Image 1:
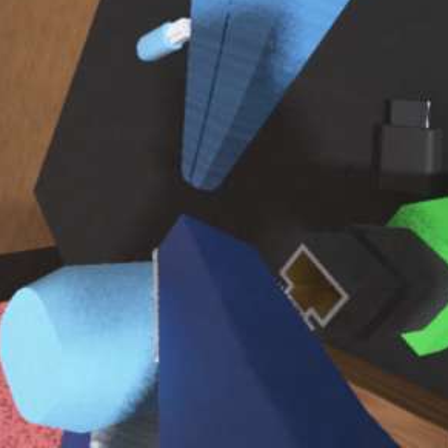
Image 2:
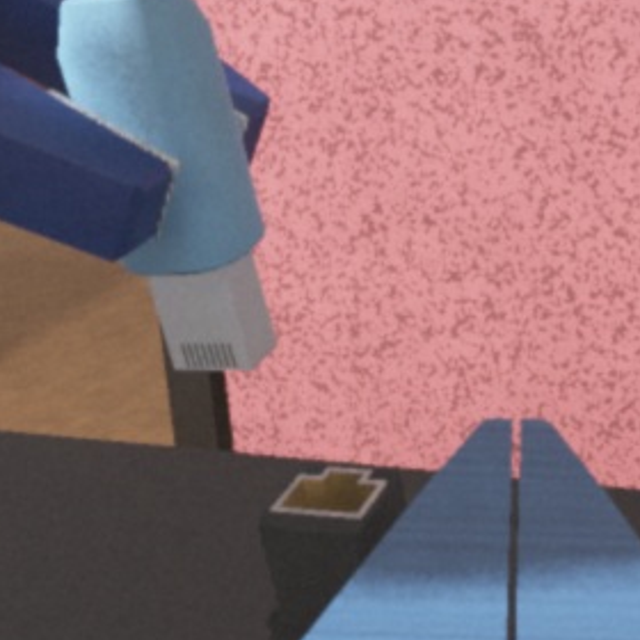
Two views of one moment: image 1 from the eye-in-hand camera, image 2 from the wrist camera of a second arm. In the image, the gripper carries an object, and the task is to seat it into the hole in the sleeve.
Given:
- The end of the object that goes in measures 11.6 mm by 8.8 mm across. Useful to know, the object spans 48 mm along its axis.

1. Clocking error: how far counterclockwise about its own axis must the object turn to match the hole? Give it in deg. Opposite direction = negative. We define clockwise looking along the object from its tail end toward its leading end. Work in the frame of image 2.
0
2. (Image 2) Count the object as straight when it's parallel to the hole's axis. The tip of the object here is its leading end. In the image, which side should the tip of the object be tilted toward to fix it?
Left
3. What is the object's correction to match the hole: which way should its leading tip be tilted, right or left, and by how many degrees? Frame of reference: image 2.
Left, 2 degrees
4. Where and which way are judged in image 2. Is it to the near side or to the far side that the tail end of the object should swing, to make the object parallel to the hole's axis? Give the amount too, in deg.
1 degree to the near side
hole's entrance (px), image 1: (312, 284)
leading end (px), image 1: (280, 311)
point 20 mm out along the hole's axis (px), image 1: (249, 288)
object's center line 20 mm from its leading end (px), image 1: (199, 324)
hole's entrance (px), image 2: (329, 496)
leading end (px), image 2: (226, 358)
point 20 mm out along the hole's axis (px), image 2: (298, 364)
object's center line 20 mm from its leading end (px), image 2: (185, 215)
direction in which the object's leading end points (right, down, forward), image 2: [0.18, 0.92, 0.35]
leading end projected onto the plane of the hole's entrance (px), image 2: (264, 507)
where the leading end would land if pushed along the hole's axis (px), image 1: (351, 303)
